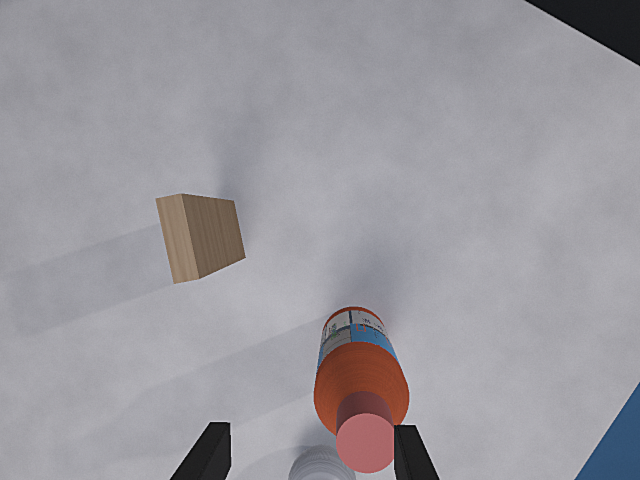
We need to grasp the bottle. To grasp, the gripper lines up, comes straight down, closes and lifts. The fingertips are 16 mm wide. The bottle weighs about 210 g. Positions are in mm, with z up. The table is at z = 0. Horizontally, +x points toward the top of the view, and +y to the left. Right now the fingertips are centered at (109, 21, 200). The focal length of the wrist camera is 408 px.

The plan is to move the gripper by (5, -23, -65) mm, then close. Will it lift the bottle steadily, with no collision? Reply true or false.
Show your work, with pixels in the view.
Open fingertips: (309, 363) and (422, 364)
Their height above the table: 135 mm
Way in: clear.
Between the pads: nothing. They close 6 mm to the side of it.
Answer: false

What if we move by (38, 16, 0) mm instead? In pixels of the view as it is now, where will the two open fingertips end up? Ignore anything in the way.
(183, 335) and (347, 336)

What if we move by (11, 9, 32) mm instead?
(165, 468) and (374, 472)
